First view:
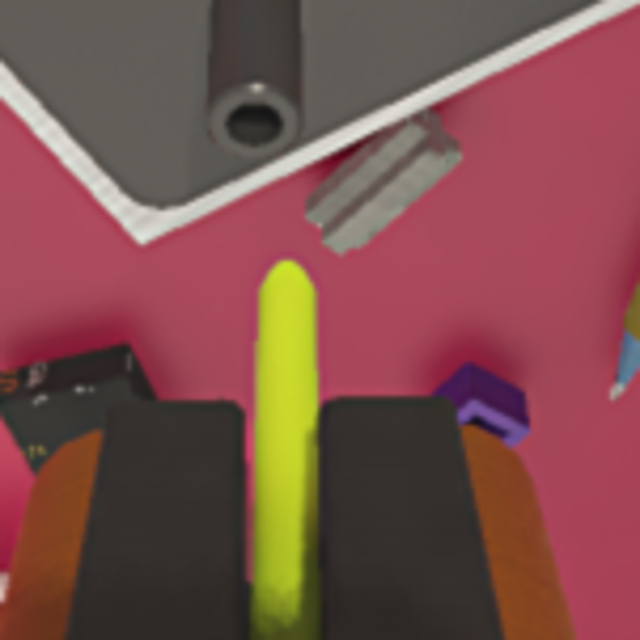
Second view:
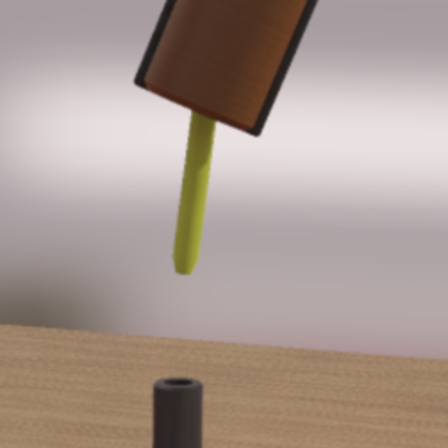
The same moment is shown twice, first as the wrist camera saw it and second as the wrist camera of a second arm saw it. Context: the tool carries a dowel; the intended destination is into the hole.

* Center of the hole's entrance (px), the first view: [254, 124]
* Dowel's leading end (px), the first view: [287, 274]
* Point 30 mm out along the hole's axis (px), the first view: [251, 384]
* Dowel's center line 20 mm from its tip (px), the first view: [286, 455]
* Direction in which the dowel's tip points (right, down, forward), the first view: [-0.01, -0.45, 0.89]
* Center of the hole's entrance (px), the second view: [178, 382]
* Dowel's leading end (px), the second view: [183, 273]
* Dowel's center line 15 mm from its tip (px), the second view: [194, 185]
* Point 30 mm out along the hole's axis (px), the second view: [181, 208]
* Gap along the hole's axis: 19 mm
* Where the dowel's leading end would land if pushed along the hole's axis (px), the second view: [181, 386]
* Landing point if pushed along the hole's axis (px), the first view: [285, 118]
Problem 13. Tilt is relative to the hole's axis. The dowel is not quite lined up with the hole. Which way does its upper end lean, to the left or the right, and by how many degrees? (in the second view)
To the right, 6.4°
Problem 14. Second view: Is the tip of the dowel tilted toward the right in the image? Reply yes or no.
no
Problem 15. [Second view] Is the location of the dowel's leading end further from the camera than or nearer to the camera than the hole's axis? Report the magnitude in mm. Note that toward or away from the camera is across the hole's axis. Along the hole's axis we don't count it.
3 mm nearer
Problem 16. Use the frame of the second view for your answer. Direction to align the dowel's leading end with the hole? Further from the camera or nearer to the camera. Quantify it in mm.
3 mm further
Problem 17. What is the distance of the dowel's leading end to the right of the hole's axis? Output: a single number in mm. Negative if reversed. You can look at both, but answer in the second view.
1
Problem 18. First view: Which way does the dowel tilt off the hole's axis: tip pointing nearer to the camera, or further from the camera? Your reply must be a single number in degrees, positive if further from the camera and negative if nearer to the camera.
6.4
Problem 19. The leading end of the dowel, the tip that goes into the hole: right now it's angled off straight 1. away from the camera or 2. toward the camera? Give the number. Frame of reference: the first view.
1
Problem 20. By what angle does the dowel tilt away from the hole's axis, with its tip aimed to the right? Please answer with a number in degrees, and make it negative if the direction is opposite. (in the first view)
0.6
